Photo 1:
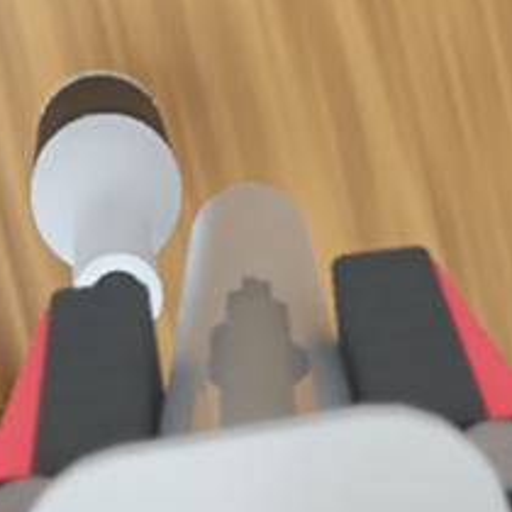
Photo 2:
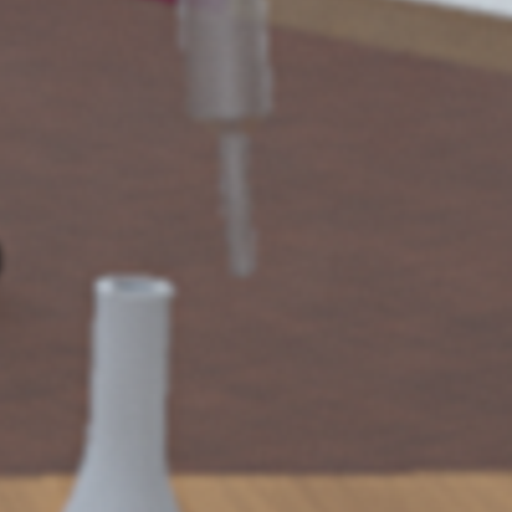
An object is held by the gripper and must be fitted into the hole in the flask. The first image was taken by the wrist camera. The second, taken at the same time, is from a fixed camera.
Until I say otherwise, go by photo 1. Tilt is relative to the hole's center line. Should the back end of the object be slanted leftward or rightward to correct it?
It should be slanted rightward.
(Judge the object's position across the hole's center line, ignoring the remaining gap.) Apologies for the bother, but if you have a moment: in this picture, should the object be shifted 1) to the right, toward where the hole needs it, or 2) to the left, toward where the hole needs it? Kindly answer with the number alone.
2
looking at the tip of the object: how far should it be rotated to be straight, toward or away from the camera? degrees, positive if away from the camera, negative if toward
-6°
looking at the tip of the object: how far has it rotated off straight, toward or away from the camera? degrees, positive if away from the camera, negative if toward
+6°
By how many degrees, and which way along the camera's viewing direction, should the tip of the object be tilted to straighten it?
6° toward the camera
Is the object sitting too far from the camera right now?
No
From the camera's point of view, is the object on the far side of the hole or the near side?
The near side
